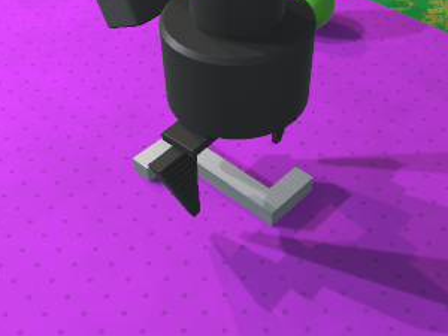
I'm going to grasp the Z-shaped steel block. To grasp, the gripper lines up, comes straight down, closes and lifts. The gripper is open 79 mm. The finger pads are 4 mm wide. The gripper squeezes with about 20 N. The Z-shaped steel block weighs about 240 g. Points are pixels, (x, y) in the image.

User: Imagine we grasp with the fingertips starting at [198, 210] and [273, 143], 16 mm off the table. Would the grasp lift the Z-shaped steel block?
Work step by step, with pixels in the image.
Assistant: Way in: clear.
Between the pads: nothing. They close 3 mm short of it.
Answer: No
